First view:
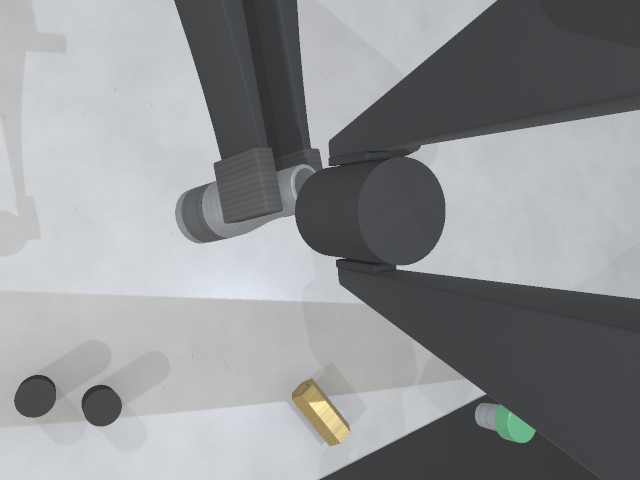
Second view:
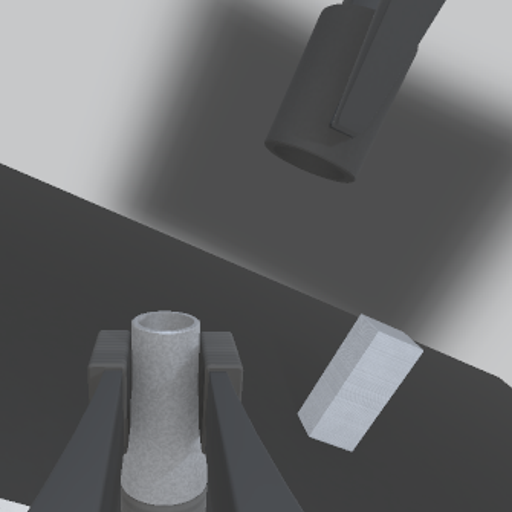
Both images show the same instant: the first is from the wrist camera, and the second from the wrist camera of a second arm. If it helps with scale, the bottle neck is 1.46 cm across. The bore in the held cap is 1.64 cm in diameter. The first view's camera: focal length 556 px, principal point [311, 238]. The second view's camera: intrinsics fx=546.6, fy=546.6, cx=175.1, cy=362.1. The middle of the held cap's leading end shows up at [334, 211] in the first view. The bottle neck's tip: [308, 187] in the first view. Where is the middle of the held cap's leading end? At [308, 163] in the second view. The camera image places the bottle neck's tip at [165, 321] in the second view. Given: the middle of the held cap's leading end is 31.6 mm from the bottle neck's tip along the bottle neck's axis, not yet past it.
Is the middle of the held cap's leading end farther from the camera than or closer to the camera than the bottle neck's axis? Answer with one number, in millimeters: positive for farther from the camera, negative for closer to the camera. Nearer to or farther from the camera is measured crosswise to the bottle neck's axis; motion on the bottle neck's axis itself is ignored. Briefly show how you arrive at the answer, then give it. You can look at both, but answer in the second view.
The second view: leading end at [308, 163], bottle neck at [165, 321]
The first view: leading end at [334, 211], bottle neck at [308, 187]
Let g be the gap along the axis, d the offset away from the second view's camera, and s the offset to the right in the second view
s ≈ 27.9 mm
In the second view it looks 33.5 mm out along the axis: 0.95 g + 0.31 d - 0.04 s = 33.5
In the first view it looks 7.1 mm across the axis (down is positive): 0.97 d - 0.26 s = 7.1
Solving: g = 31.6 mm, d = 14.8 mm
Answer: +14.8
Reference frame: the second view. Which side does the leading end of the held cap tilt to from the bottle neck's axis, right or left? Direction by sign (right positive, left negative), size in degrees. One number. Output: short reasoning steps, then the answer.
Leading end at [308, 163]
20 mm back along its center line: [352, 66]
If it were straight, that would be at [320, 54]
The difference has a component of 36.7 px right
At about 5.14 px/mm, that's 36.7 / 5.14 = 7.1 mm
Its back end leans asin(7.1 / 20) = 21° that way, so its leading end points left
Answer: -21
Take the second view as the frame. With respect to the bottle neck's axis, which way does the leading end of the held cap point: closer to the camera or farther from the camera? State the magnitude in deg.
11° closer
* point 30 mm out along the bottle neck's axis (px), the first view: [389, 165]
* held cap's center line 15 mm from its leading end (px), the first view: [370, 211]
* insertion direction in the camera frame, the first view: [-0.74, 0.14, 0.65]
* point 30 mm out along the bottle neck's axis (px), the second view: [167, 171]
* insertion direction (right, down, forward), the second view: [-0.02, 0.92, 0.38]
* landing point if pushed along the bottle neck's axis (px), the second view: [293, 307]
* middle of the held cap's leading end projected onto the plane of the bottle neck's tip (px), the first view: [243, 231]
